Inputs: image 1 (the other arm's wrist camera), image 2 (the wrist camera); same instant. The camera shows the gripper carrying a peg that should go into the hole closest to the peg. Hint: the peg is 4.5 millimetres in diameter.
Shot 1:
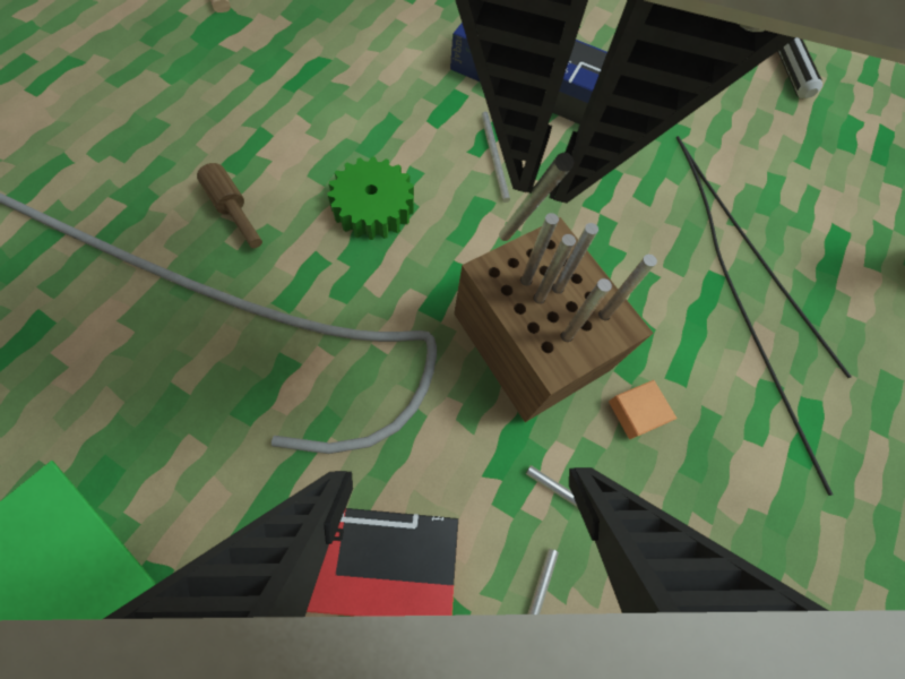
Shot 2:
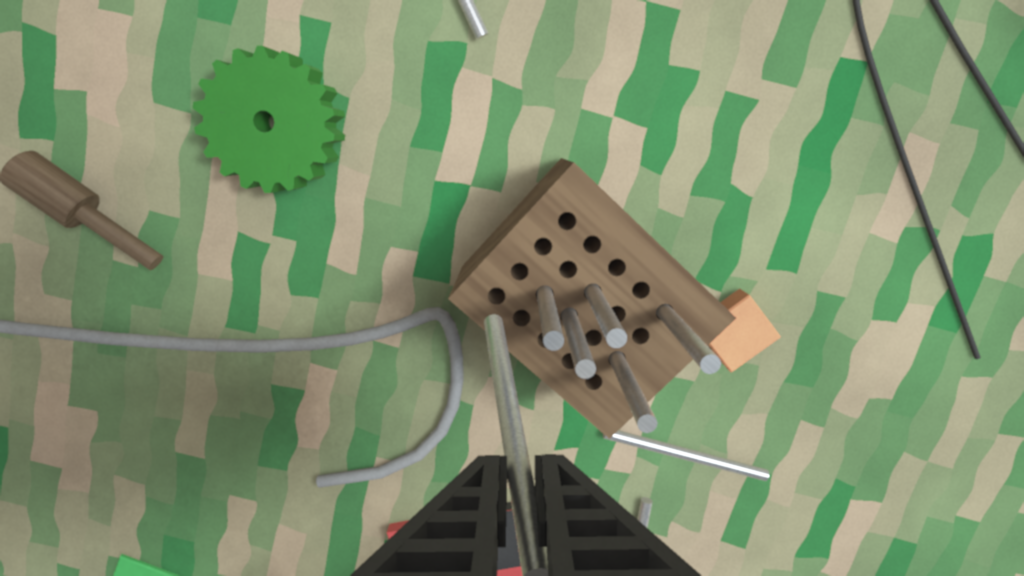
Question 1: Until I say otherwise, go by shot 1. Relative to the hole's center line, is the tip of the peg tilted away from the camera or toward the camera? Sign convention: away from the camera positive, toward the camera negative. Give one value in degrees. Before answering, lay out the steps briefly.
Tip at [504, 235]
50 mm back along its center line: [544, 186]
If it were straight, that would be at [536, 126]
The difference has a component of 46.8 px toward the camera
At about 2.83 px/mm, that's 46.8 / 2.83 = 16.5 mm
Its back end leans asin(16.5 / 50) = 19° that way, so its tip points away from the camera
Answer: +19

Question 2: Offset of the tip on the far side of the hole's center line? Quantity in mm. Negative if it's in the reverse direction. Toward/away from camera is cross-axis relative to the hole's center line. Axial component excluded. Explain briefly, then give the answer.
Shot 1: tip at [504, 235], hole at [494, 272]
Shot 2: tip at [493, 322], hole at [496, 296]
Let g be the gap along the axis, d the offset away from shot 1's camera, and s the offset to the right in shot 1
s ≈ 0.0 mm
In shot 1 it looks 14.1 mm out along the axis: 0.53 g + 0.85 d = 14.1
In shot 2 it looks 6.4 mm out along the axis: 0.25 g - 0.96 d - 0.13 s = 6.4
Solving: g = 26.3 mm, d = 0.2 mm
Answer: +0.2
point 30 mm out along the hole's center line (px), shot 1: [506, 229]
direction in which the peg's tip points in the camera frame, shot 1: [-0.10, 0.04, 0.99]
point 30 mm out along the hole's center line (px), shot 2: [492, 327]
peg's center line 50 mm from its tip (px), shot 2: [522, 491]
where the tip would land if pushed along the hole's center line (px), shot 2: [496, 295]
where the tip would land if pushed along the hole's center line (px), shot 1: [494, 272]
